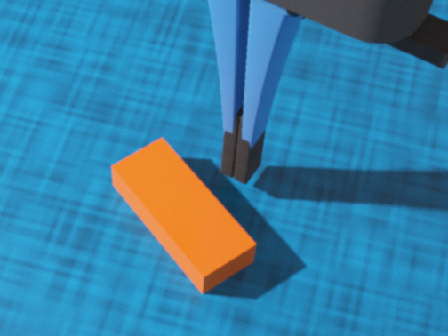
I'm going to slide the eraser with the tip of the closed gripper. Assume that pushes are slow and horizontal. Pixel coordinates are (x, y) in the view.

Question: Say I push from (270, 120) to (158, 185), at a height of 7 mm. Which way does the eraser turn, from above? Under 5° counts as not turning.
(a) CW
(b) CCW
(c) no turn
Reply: b
